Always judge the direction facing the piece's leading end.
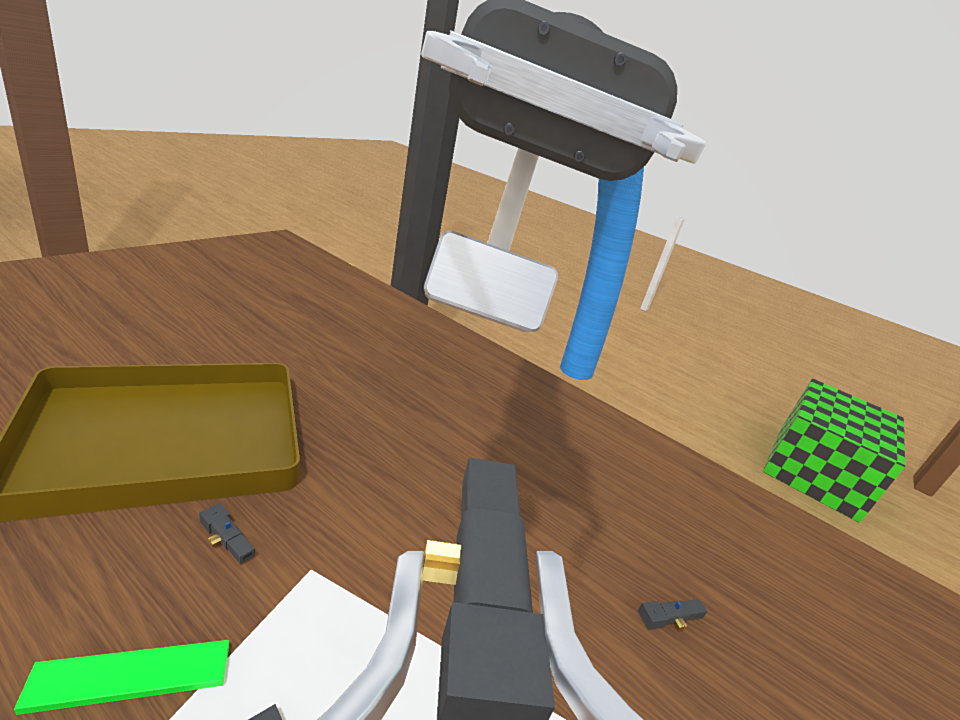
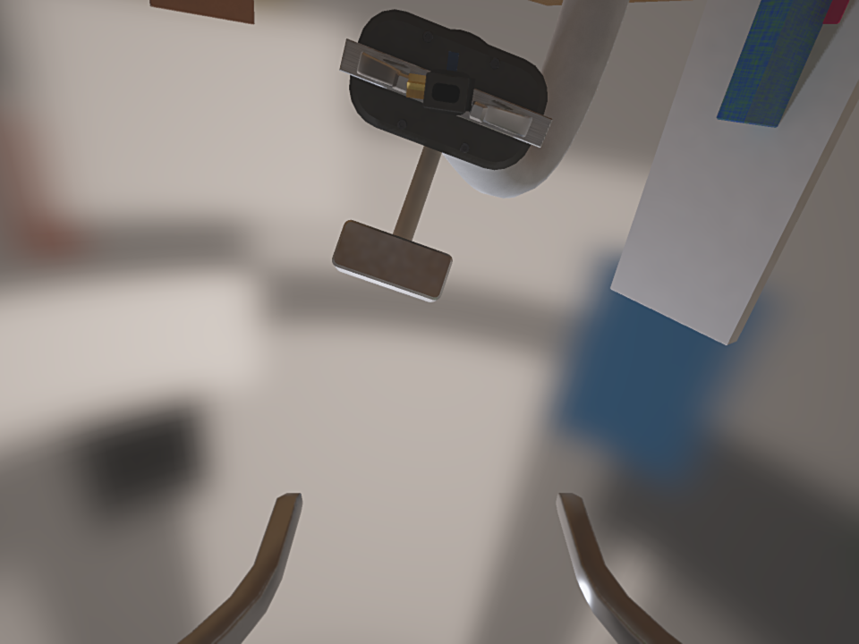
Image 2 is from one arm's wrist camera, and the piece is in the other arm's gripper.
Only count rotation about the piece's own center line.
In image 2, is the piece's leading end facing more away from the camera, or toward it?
toward
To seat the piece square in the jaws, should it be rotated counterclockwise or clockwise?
clockwise
